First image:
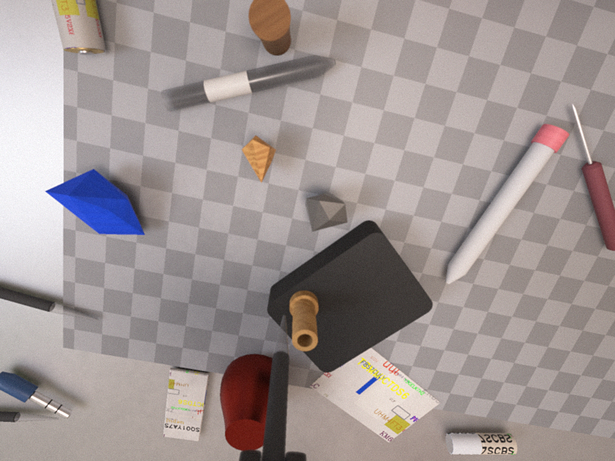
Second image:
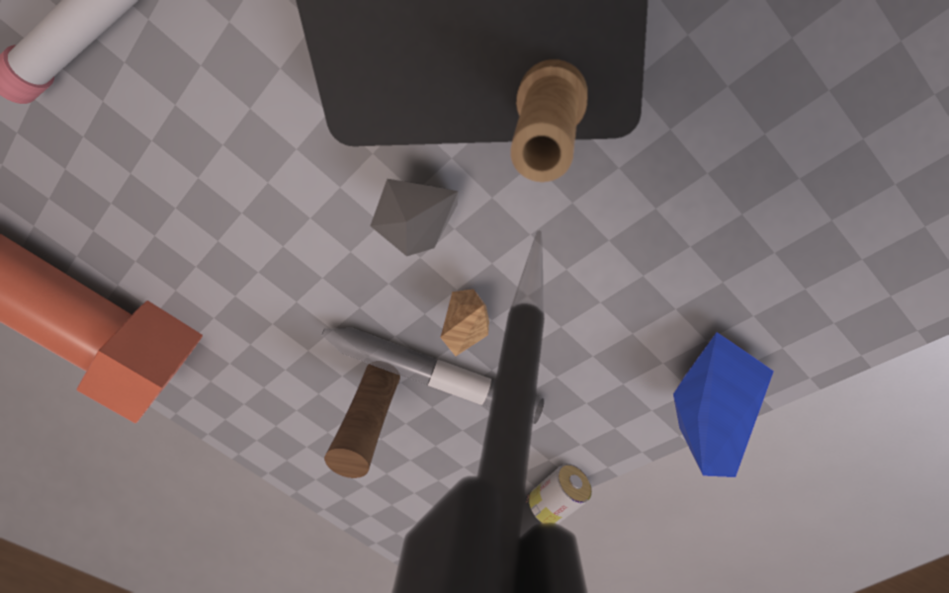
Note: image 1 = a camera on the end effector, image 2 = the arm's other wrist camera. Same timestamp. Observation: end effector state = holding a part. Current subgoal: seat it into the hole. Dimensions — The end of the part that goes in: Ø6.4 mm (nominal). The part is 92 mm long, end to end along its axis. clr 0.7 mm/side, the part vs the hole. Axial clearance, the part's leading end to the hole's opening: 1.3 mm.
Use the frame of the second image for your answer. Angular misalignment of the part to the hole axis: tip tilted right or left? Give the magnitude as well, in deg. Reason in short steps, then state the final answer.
Tip at [539, 232]
50 mm back along its center line: [513, 399]
If it were straight, that would be at [512, 399]
The difference has a component of 1.2 px right
At about 6.43 px/mm, that's 1.2 / 6.43 = 0.2 mm
Its back end leans asin(0.2 / 50) = 0° that way
Answer: 0°
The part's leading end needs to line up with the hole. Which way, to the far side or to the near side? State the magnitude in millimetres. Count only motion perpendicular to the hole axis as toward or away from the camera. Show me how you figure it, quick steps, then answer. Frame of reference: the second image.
The second image: tip at [539, 232], hole at [541, 153]
The first image: tip at [284, 316], hole at [304, 340]
Let g be the gap along the axis, d the offset away from the second image's camera, and s the offset to the right in the second image
s ≈ 2.3 mm
In the second image it looks 16.8 mm out along the axis: 0.41 g + 0.91 d - 0.02 s = 16.8
In the first image it looks -11.4 mm out along the axis: 0.6 g - 0.72 d + 0.34 s = -11.4
Solving: g = 1.2 mm, d = 18.0 mm
Answer: 18.0 mm to the near side
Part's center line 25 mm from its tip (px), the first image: [281, 350]
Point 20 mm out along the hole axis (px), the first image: [305, 369]
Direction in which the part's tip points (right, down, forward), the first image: [-0.02, -0.33, 0.94]
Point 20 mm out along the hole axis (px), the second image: [532, 200]
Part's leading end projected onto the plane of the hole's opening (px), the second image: [539, 229]
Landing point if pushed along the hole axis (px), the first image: [284, 314]
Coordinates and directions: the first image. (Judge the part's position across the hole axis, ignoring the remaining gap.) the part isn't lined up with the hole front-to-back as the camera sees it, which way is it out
forward, toward the camera
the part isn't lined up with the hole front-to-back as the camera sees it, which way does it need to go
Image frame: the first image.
back, away from the camera
